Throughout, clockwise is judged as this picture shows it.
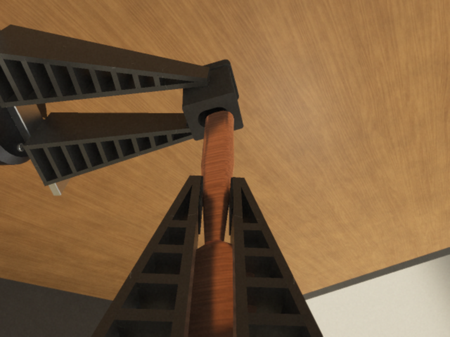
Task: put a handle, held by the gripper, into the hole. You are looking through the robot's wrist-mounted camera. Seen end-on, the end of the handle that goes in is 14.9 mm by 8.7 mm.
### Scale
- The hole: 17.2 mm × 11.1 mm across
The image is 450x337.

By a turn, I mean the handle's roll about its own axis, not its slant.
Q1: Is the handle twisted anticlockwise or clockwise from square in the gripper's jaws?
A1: Anticlockwise

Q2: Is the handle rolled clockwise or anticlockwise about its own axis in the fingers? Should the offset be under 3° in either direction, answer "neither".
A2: Anticlockwise
